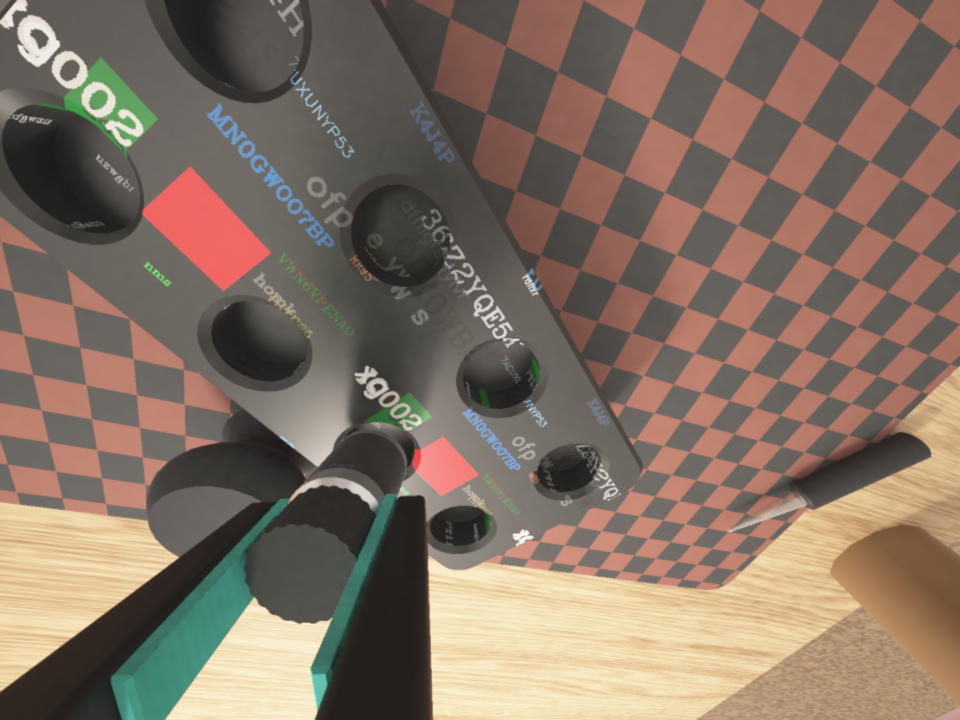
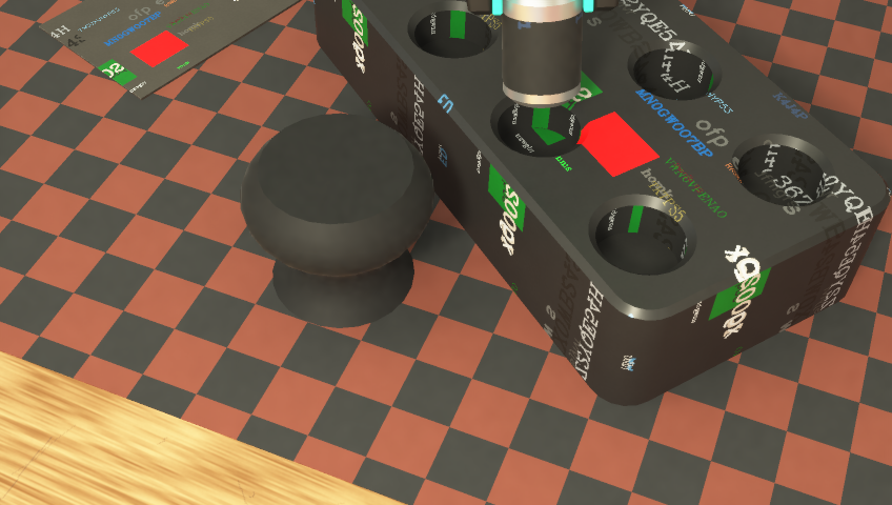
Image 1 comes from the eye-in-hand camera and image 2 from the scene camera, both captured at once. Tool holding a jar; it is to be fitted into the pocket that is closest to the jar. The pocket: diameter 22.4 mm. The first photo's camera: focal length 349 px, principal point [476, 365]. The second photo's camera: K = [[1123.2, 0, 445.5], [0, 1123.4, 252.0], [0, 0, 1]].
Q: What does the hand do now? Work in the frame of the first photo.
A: Swing the jar's tail end 9° right and 15° farther from the camera, pivoting on its leading end. Shift the jar 1.2 mm right and 3.7 mm farther from the camera. Then guide it straight in.
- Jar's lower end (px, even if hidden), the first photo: [372, 460]
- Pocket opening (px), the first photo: [377, 455]
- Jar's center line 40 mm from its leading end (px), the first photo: [307, 566]
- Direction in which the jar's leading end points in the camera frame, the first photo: [-0.01, -0.19, 0.98]
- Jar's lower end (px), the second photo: [541, 94]
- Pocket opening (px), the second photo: [539, 122]
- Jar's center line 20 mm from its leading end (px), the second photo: [541, 22]
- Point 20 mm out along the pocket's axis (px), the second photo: [546, 63]
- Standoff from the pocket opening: 6.3 mm
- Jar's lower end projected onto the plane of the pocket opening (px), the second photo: [539, 112]
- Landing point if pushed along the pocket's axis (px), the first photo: [375, 446]
